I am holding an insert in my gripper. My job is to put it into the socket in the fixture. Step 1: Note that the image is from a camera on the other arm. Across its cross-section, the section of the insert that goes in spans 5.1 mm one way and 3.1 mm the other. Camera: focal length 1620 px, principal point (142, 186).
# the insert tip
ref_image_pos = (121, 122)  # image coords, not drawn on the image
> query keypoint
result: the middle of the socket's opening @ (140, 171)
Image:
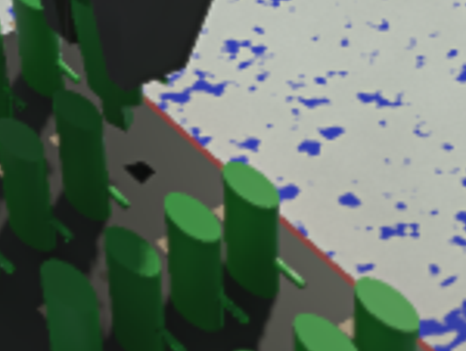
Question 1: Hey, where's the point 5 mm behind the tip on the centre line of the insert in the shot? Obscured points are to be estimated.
(117, 100)
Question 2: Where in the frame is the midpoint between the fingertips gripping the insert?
(115, 52)
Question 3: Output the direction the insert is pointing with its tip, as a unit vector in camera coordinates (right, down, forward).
[0.13, 0.69, 0.71]
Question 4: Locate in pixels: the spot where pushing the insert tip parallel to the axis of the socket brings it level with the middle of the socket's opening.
(123, 145)
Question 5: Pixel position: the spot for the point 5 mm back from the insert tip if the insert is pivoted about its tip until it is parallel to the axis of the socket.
(119, 100)
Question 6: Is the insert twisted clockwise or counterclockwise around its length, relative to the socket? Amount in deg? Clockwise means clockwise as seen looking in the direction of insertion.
Unclear from this view: somewhere between 5° clockwise and 30° counterclockwise. A closer look or another angle would help.
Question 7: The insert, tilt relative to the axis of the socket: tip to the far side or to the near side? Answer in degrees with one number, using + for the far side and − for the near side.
1
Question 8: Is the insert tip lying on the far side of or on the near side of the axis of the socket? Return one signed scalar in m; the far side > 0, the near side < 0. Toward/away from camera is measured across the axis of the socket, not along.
0.0067
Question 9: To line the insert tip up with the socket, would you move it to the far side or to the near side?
Near side
